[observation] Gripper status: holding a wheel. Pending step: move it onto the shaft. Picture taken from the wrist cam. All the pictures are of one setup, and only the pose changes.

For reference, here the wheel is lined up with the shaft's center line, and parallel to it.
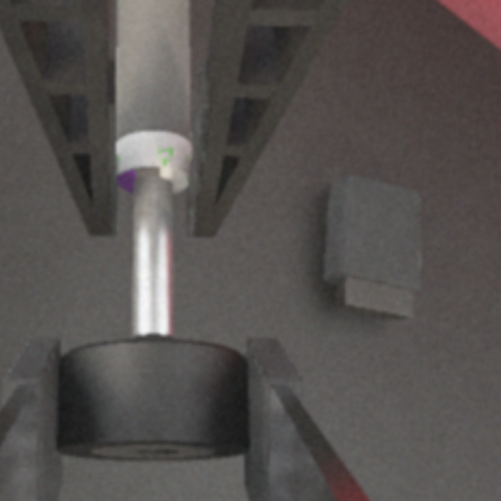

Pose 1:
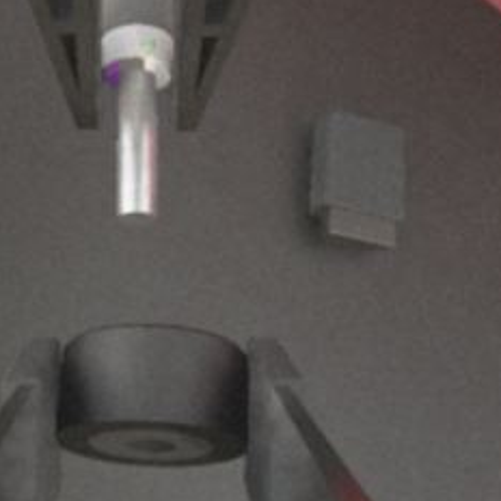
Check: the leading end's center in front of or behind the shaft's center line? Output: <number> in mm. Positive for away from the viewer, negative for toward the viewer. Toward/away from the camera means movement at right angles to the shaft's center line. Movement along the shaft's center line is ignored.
-1

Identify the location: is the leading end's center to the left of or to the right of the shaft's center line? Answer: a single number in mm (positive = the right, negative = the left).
3

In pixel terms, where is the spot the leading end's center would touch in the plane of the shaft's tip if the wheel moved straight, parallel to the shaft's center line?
[155, 215]

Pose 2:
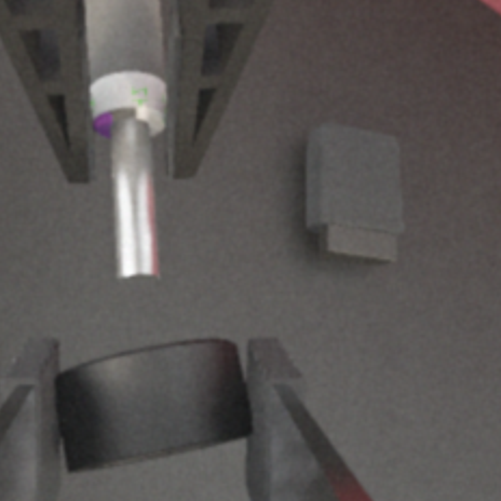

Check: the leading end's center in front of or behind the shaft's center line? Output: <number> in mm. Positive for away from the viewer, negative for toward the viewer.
3

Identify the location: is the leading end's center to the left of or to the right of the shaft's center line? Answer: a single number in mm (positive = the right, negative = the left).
0

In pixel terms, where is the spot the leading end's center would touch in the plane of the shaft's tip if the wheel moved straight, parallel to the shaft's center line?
[139, 283]

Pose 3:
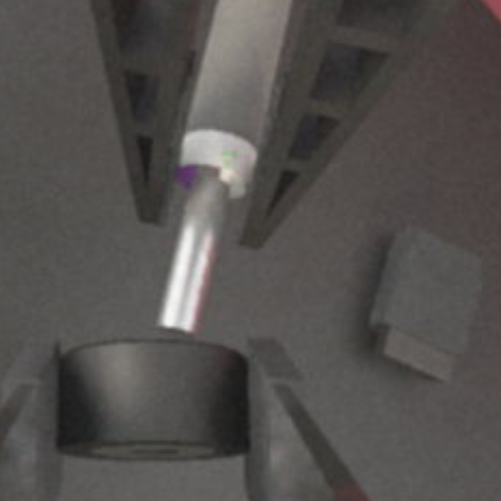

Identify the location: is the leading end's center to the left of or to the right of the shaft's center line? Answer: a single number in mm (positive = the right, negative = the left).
-3

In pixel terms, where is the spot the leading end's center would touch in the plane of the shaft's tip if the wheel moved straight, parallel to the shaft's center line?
[160, 328]
